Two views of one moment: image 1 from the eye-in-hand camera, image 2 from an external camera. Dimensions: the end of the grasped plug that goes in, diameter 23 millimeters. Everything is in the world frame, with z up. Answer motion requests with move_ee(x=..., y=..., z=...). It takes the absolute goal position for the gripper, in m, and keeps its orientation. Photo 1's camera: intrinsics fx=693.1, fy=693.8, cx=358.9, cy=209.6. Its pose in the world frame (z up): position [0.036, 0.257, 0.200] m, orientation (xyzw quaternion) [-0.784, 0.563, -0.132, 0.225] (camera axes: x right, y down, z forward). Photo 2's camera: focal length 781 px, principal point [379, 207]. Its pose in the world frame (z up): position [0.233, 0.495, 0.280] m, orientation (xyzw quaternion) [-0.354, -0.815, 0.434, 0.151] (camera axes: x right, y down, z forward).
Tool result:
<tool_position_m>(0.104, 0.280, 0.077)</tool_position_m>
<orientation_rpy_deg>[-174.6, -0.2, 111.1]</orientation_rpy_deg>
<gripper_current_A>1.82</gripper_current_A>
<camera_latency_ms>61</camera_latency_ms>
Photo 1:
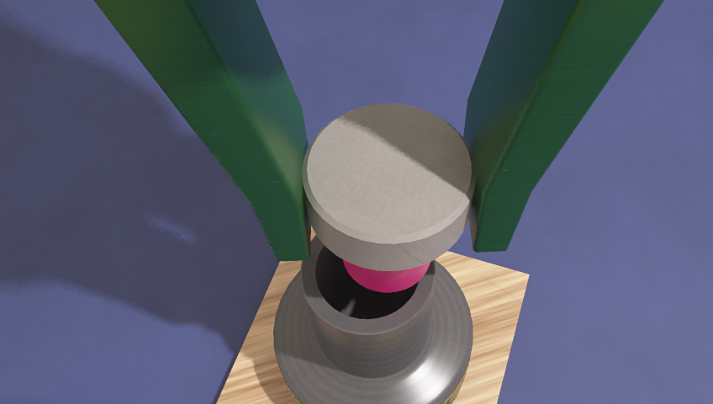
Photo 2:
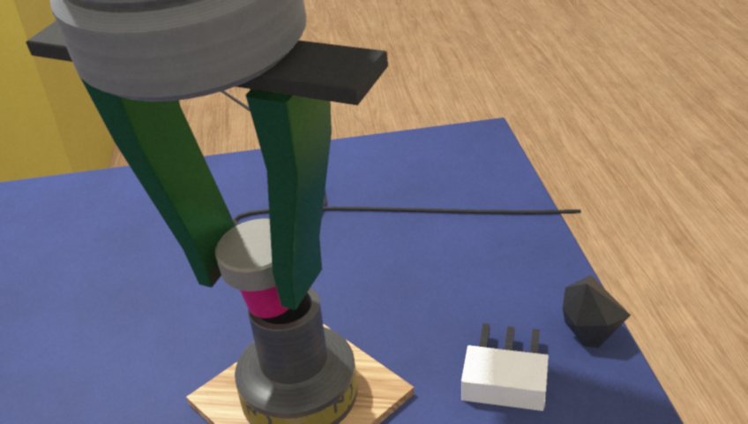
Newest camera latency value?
61 ms

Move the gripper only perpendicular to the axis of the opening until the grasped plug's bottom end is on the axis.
move_ee(x=0.100, y=0.283, z=0.077)

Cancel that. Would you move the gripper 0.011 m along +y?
move_ee(x=0.104, y=0.291, z=0.077)
